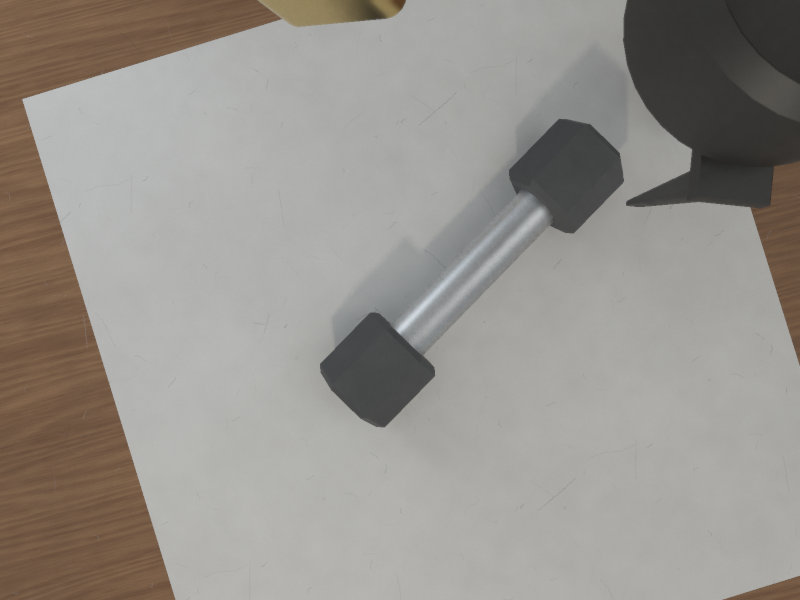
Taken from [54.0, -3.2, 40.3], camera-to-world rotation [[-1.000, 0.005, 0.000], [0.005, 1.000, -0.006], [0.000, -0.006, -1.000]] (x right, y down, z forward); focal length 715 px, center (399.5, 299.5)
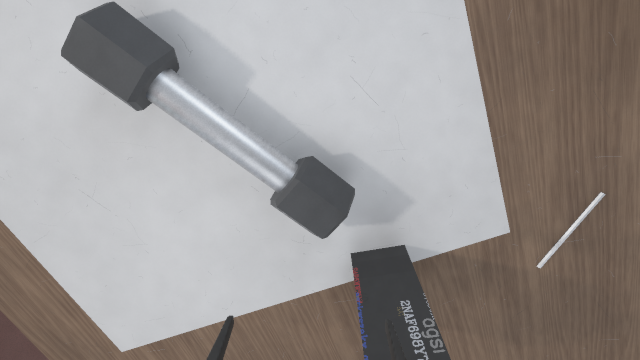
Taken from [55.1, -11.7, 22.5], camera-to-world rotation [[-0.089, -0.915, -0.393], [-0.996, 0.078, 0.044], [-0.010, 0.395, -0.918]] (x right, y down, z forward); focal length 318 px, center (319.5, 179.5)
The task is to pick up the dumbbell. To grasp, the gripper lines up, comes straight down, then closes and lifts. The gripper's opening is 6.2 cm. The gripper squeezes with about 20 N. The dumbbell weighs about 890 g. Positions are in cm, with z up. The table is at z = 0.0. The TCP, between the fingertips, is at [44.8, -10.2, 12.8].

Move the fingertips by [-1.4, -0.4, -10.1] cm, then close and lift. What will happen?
It slips out as the fingers close.

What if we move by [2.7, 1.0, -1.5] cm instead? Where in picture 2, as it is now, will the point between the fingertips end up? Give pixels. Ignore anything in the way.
[281, 246]

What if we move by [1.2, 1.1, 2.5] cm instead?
[269, 359]

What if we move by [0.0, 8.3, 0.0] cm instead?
[113, 332]

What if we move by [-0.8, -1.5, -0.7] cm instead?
[346, 320]
